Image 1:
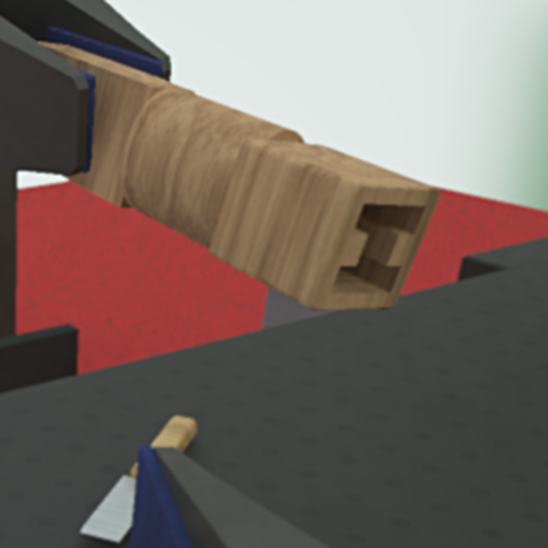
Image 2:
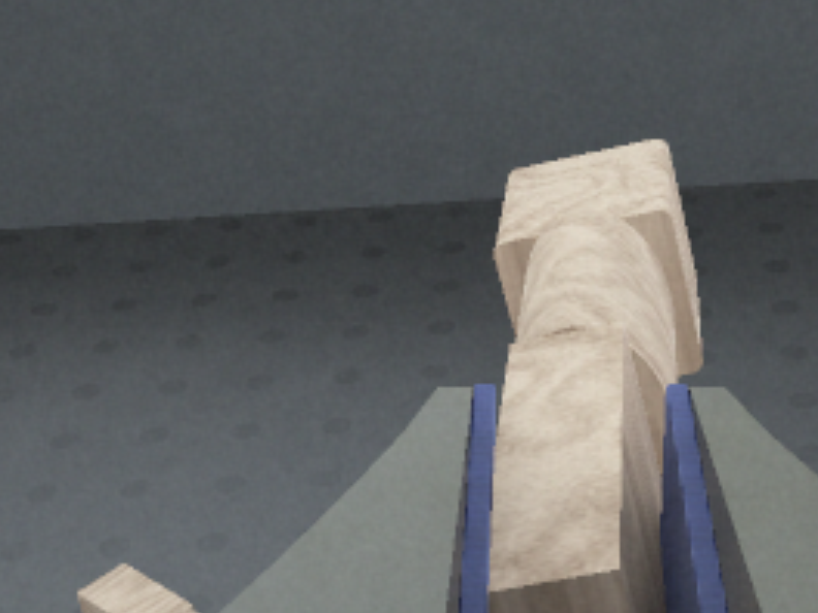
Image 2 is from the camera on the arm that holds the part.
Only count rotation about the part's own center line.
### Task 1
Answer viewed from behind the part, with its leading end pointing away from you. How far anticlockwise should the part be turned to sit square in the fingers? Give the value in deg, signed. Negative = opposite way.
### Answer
-14
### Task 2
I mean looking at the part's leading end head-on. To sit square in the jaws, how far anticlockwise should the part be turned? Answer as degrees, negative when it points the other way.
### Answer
+14
